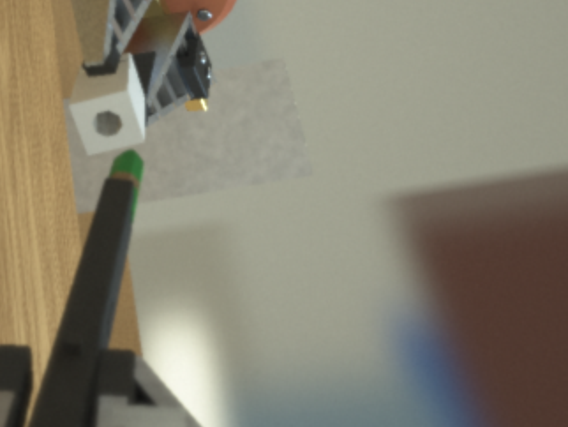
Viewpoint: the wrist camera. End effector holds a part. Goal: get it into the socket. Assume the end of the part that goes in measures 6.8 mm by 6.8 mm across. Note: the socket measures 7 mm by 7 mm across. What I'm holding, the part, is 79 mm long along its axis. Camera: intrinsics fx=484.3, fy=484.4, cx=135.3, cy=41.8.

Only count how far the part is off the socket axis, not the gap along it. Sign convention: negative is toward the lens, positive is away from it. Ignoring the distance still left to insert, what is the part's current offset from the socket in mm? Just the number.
2.4

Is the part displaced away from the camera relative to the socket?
Yes

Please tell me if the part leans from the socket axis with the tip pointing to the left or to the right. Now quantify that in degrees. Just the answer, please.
7 degrees right

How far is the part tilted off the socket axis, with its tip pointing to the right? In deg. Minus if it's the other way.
7

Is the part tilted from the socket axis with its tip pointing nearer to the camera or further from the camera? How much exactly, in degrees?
1 degree nearer
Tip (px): (131, 154)
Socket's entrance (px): (107, 123)
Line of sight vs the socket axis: 31 degrees
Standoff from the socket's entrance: 8.6 mm
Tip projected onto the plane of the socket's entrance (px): (132, 134)
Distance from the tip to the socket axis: 6.7 mm
